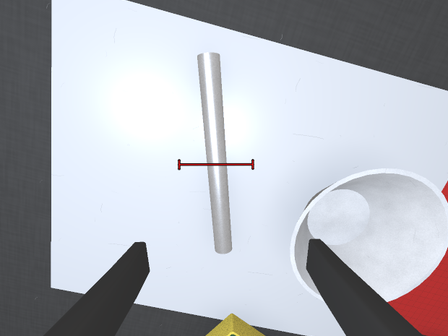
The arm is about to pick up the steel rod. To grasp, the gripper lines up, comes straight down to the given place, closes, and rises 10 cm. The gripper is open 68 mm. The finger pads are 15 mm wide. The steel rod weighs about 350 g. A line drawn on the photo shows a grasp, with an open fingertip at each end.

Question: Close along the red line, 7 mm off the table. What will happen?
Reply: It's held firmly, and lifts cleanly.
